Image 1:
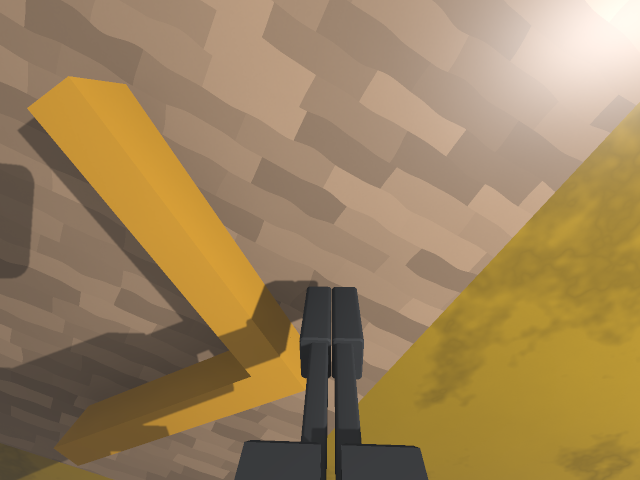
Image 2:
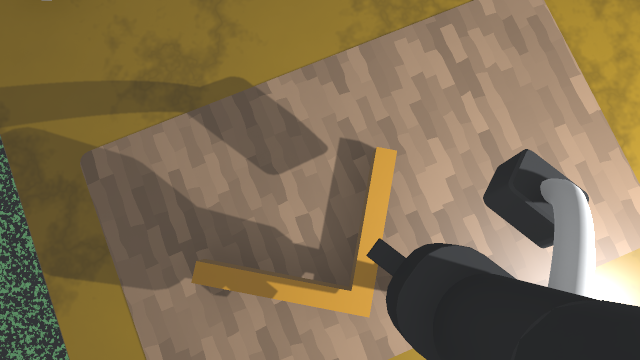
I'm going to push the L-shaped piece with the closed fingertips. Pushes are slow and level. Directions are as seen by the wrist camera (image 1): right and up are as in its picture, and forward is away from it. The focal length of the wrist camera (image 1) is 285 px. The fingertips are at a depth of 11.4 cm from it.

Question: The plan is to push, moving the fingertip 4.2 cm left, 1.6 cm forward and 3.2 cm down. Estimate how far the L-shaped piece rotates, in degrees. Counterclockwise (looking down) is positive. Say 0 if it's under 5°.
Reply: -16
